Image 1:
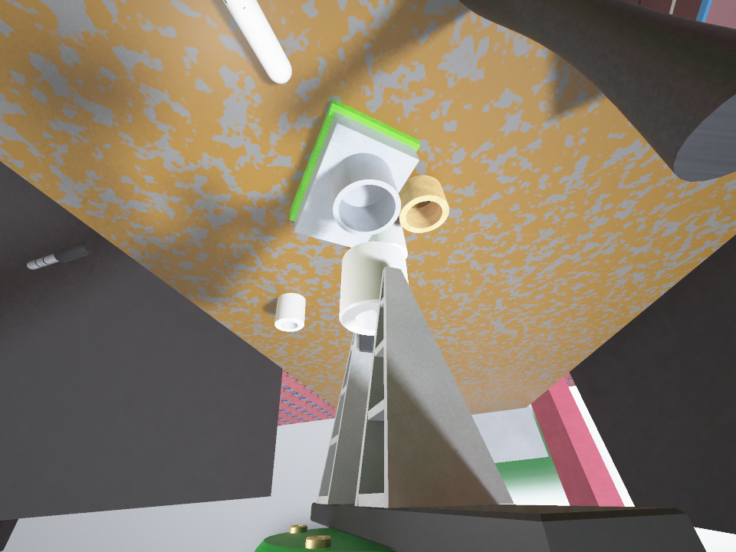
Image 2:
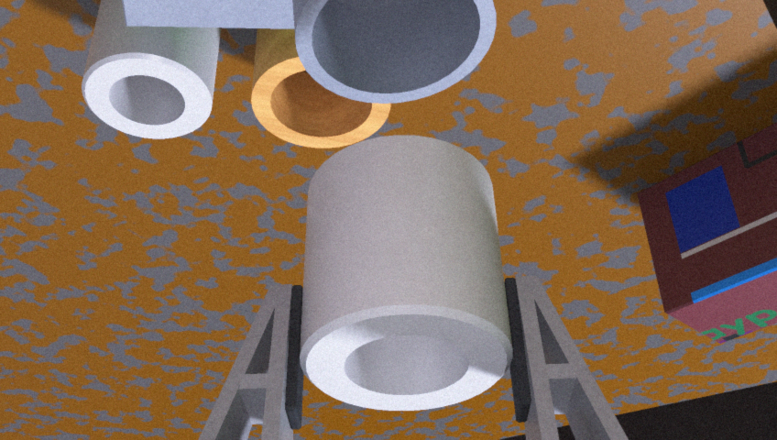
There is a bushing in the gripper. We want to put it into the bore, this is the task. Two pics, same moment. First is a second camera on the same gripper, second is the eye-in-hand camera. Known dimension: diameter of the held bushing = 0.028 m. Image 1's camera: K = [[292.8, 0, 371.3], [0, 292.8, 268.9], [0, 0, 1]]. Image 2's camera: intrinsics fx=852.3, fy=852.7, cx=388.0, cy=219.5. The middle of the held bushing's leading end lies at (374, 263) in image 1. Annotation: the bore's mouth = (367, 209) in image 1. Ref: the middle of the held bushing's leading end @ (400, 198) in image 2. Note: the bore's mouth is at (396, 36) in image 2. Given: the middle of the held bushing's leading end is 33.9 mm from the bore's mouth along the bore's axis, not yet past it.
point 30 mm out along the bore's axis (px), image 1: (375, 251)
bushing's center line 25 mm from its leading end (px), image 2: (405, 344)
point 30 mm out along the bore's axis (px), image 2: (419, 175)
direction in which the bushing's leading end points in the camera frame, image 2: [-0.02, -0.79, 0.61]
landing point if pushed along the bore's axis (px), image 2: (376, 38)
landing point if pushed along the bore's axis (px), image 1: (365, 215)
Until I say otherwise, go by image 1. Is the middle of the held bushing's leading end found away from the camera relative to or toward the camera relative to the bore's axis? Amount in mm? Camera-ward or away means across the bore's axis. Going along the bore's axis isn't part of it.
away, 3.1 mm
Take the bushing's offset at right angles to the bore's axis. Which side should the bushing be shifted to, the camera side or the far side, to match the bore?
The camera side, 3.1 mm.
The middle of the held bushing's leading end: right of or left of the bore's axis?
left
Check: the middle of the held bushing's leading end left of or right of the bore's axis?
left
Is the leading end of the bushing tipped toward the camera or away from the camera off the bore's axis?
toward
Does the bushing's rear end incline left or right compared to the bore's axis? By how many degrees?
left, 7 degrees
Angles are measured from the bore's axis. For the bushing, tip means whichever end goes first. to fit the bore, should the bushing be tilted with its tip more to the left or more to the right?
left
